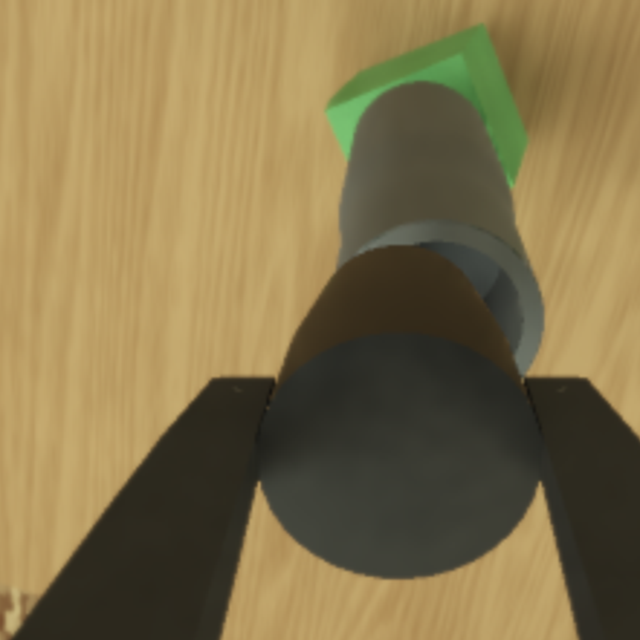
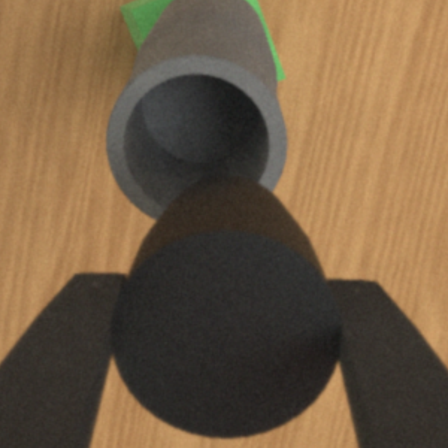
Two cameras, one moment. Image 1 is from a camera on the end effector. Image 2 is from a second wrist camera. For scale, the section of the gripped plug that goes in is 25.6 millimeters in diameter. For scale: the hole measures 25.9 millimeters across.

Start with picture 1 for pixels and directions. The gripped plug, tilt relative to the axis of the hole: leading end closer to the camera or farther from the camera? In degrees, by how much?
1° closer

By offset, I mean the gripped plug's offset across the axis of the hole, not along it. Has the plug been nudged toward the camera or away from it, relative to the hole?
Toward it
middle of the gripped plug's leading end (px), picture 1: [398, 322]
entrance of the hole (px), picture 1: [436, 323]
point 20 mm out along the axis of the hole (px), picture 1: [441, 382]
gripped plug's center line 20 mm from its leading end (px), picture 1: [399, 398]
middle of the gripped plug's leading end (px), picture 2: [226, 239]
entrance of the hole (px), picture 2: [196, 146]
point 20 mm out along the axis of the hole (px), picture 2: [192, 181]
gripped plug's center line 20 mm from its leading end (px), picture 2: [226, 293]
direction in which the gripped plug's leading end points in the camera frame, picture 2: [0.00, -0.31, 0.95]
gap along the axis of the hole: 21 mm
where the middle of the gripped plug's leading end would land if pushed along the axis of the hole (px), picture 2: [226, 194]
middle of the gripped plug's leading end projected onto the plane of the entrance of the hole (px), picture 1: [398, 267]
